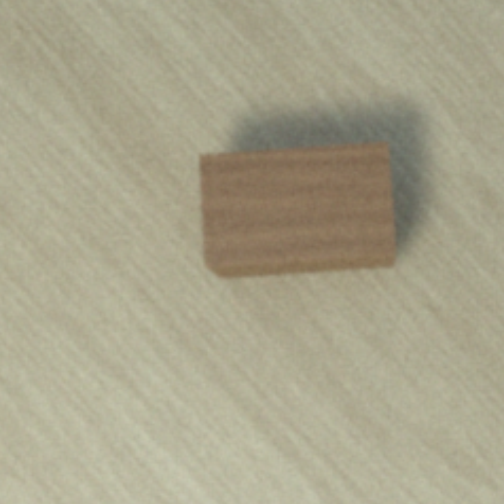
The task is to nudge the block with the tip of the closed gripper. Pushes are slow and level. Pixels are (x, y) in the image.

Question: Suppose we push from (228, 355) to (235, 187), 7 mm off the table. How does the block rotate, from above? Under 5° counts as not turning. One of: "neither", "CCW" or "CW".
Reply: CW
